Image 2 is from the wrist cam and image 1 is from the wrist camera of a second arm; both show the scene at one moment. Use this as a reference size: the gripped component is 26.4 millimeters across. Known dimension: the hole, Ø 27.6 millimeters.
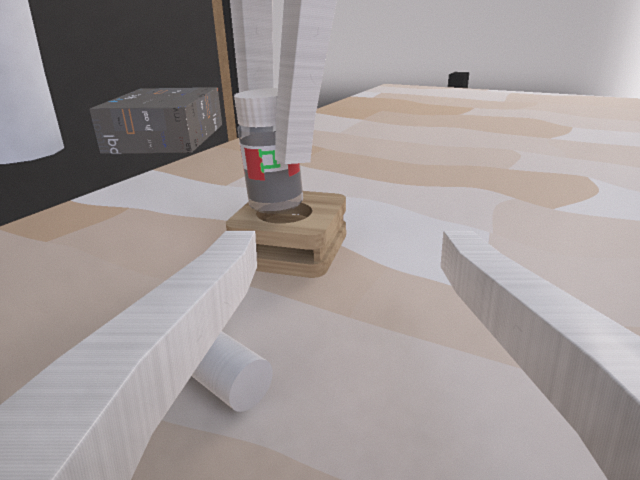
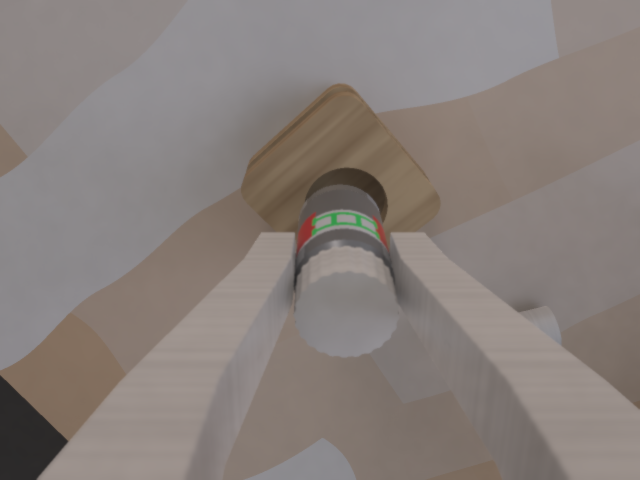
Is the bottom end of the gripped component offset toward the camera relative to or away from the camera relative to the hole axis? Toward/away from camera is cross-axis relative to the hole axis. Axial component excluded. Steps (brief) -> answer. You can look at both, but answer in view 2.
View 2: leading end at (339, 220), hole at (346, 207)
View 1: leading end at (276, 204), hole at (284, 211)
Let g be the gap along the axis, d the offset away from view 2's camera, and s the offset to the right in view 2
s ≈ -2.8 mm
In view 2 it looks 3.6 mm out along the axis: 0.39 g + 0.92 d + 0.02 s = 3.6
In view 1 it looks 3.9 mm out along the axis: 0.92 g - 0.23 d - 0.32 s = 3.9
Solving: g = 3.9 mm, d = 2.3 mm
=> Away

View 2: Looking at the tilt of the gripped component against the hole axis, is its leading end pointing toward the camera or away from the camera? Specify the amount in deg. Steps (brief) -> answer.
If it were straight, the gripped component would be seen about 24° from end-on
It's seen about 26° from end-on
Its tail end leans 26 - 24 = 2° away from the camera, so its leading end points toward the camera
=> Toward, 2 degrees

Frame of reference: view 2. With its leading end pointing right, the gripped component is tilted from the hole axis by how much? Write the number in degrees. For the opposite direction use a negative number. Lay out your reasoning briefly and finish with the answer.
Leading end at (339, 220)
50 mm back along its center line: (346, 309)
If it were straight, that would be at (351, 303)
The difference has a component of 5.9 px left
At about 4.15 px/mm, that's 5.9 / 4.15 = 1.4 mm
Its tail end leans asin(1.4 / 50) = 2° that way, so its leading end points right
=> +2

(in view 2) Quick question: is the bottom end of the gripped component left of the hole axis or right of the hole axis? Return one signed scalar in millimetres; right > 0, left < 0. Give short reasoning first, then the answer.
Leading end at (339, 220), hole at (346, 207)
Gap along the axis ≈ 3.9 mm
Pushed straight in, it lands at (338, 215)
Its miss has a component of 8.4 px left
Scale that way ≈ 3.04 px/mm
Offset = 8.4 / 3.04 = 2.8 mm
=> -2.8
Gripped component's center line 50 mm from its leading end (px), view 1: (263, 99)
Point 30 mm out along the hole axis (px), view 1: (280, 152)
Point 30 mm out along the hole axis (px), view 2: (353, 248)
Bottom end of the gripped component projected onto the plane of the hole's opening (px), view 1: (277, 211)

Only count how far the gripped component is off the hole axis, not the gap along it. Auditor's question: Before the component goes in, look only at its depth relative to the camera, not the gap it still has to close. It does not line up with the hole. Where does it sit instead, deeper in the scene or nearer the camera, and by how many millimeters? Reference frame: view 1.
Deeper in the scene, 0.9 mm

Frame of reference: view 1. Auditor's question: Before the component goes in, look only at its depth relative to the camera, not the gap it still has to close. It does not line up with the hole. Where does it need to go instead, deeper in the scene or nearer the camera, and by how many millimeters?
Nearer the camera, 0.9 mm

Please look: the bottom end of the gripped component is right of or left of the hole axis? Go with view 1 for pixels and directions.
Left

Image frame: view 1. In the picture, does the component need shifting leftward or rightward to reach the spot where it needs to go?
It needs shifting rightward.
